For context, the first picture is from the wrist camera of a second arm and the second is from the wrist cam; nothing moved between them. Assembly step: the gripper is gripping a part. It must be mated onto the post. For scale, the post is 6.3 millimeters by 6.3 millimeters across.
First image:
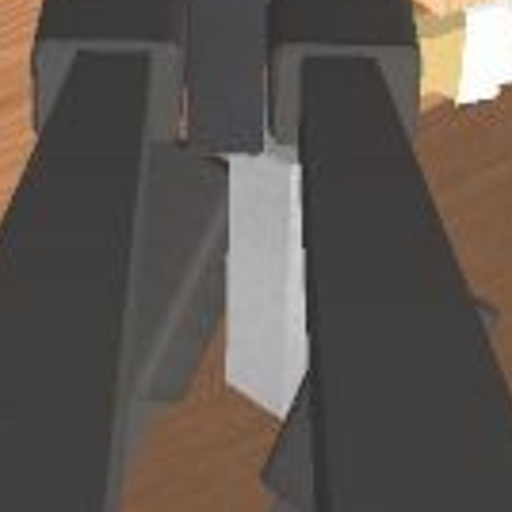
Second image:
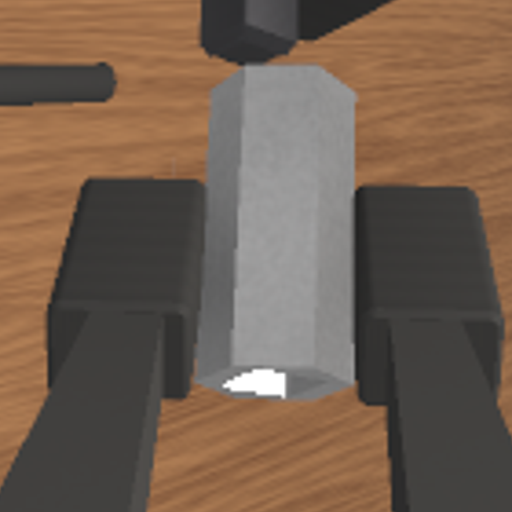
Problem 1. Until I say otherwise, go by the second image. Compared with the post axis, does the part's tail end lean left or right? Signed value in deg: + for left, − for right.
0
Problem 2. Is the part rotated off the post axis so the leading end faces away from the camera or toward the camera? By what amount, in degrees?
0 deg
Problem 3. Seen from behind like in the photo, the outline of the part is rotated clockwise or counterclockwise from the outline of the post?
counterclockwise
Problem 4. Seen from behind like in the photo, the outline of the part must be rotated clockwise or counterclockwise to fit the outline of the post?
clockwise
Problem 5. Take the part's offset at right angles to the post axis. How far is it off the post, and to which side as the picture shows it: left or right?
3.3 mm to the right
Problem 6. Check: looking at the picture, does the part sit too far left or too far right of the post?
Too far right
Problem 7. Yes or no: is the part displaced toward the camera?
No
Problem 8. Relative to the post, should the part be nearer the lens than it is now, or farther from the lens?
Nearer
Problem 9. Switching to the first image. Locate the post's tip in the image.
(224, 138)
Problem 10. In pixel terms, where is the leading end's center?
(303, 119)
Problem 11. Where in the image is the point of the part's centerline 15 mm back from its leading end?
(298, 264)
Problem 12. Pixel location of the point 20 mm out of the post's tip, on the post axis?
(221, 333)
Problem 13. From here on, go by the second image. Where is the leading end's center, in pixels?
(283, 88)
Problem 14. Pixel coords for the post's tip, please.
(247, 55)
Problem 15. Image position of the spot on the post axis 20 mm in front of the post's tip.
(237, 284)
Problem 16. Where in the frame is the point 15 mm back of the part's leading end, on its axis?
(278, 251)
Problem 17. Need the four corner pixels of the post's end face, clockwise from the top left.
(204, 56), (242, 37), (290, 54), (251, 73)
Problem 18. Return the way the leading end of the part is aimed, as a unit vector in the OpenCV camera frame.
[0.02, -0.86, 0.51]
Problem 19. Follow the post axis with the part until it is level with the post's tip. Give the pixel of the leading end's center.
(283, 86)
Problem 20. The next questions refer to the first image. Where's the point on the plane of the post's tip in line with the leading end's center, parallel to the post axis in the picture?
(303, 117)
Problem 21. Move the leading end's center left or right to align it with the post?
Left
